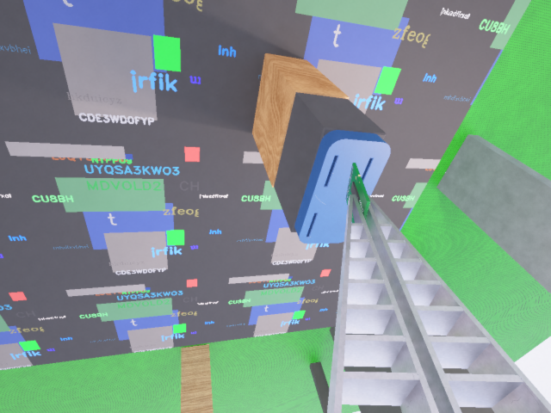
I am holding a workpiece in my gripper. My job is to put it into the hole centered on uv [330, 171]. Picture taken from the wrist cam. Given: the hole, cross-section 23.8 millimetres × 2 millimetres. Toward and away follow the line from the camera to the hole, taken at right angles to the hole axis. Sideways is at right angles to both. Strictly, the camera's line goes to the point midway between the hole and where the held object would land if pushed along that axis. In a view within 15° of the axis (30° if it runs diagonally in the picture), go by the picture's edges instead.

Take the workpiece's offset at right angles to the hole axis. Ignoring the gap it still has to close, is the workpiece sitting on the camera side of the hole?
Yes

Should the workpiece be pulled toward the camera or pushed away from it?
pushed

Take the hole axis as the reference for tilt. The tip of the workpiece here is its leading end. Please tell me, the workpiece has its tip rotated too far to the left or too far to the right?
Too far to the right.

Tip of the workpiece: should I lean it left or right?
Left.

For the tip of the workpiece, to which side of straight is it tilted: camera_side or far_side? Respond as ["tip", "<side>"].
["tip", "far_side"]

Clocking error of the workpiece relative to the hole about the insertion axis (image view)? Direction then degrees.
CCW 11 deg

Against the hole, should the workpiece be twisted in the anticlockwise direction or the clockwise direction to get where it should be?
clockwise

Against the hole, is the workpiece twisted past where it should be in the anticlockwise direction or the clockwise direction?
anticlockwise
